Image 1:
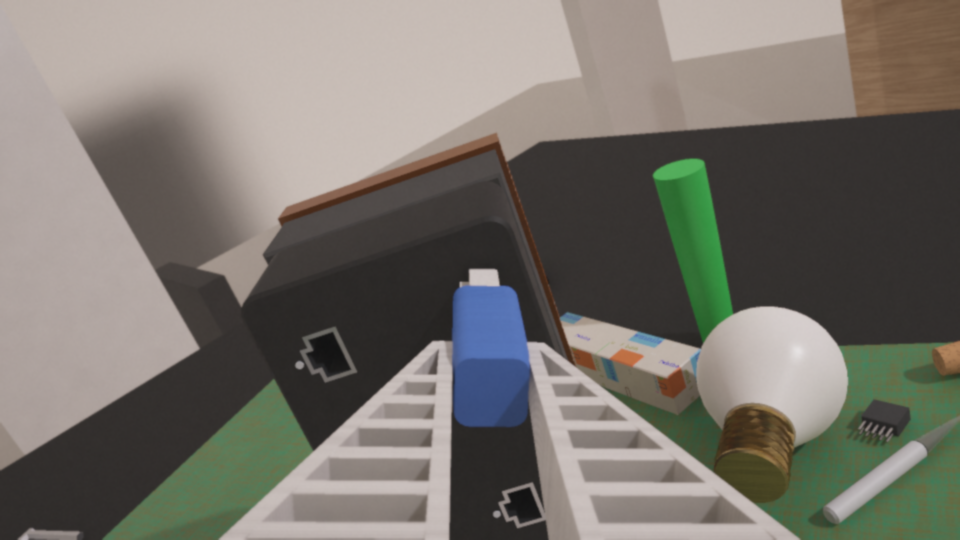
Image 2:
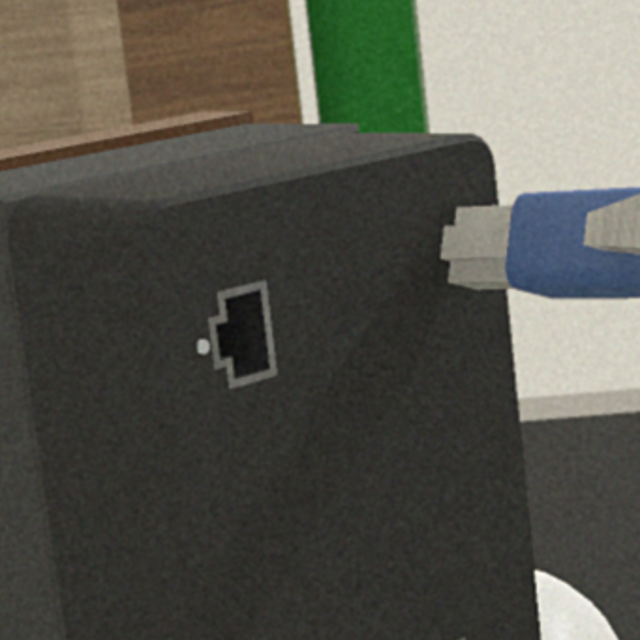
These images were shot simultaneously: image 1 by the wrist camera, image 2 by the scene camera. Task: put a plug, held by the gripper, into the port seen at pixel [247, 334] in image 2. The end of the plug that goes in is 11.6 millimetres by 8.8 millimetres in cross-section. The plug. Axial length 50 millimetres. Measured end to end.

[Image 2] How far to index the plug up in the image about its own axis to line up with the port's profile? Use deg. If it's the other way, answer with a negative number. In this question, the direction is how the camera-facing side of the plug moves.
-21
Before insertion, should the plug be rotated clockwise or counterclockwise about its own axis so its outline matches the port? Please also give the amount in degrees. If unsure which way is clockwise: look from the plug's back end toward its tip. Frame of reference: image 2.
counterclockwise, 21 degrees
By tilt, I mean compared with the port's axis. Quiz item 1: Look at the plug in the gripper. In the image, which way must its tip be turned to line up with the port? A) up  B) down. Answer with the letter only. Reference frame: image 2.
A
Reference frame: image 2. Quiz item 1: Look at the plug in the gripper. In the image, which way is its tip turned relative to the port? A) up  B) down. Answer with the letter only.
B
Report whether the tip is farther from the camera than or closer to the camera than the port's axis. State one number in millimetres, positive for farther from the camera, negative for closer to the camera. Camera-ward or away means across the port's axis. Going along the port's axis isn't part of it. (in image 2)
40.5
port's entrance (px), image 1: (330, 354)
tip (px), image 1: (482, 291)
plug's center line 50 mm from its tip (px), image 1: (491, 392)
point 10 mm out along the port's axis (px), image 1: (323, 375)
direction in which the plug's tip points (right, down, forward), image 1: [-0.03, -0.33, 0.94]
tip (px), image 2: (466, 248)
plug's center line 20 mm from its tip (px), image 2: (562, 245)
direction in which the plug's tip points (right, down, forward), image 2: [-0.70, -0.03, 0.71]
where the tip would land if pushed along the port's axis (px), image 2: (454, 248)
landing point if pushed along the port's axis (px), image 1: (482, 287)
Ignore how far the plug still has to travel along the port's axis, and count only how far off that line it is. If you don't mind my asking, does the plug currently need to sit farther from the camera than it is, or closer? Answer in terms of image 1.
farther
